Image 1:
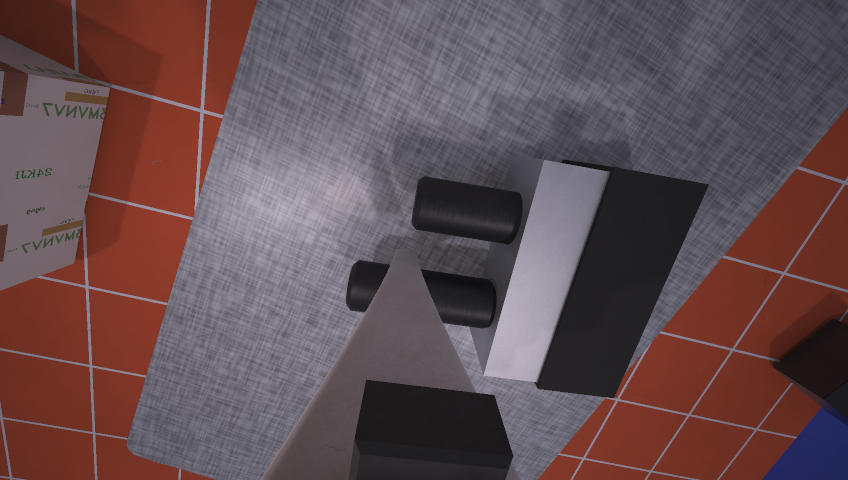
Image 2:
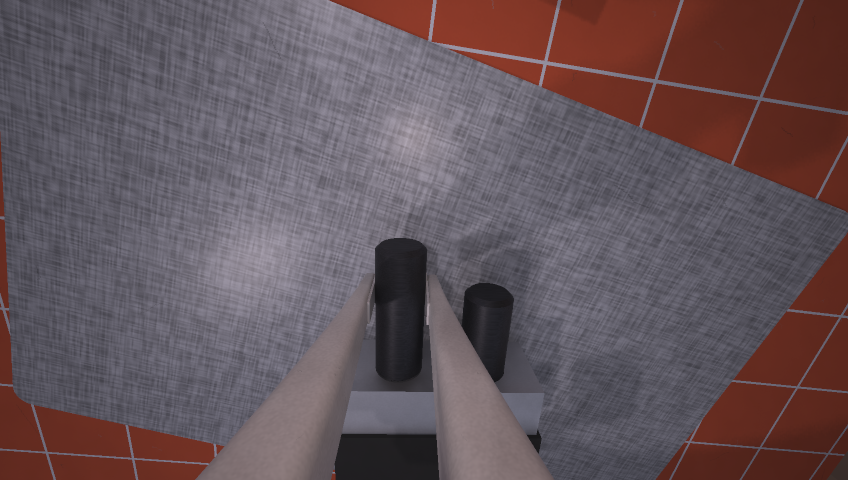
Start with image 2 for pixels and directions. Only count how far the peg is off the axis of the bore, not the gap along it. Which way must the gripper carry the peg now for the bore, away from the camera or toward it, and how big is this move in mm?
Away from the camera, 1.5 mm.
